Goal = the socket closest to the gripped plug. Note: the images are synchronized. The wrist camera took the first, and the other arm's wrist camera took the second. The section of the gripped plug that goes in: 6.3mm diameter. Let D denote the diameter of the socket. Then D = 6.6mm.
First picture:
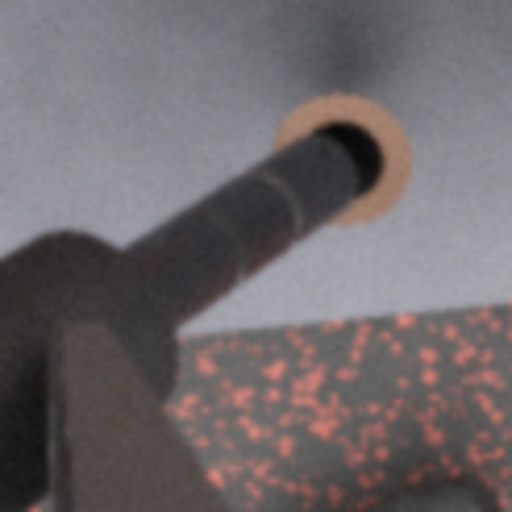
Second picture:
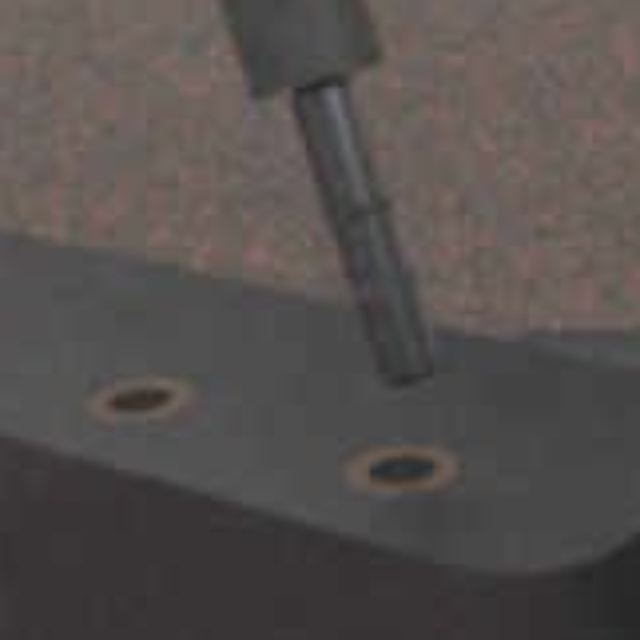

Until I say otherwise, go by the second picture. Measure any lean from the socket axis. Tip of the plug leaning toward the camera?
Yes

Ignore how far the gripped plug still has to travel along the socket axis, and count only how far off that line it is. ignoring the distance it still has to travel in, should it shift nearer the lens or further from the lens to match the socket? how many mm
nearer the lens, 1.4 mm

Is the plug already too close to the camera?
No

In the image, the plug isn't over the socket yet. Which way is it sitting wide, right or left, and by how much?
Right, 1.7 mm

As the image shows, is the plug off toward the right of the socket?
Yes

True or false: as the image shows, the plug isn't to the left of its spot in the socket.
True

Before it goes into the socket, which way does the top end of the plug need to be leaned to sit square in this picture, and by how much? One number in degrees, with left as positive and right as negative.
-13°
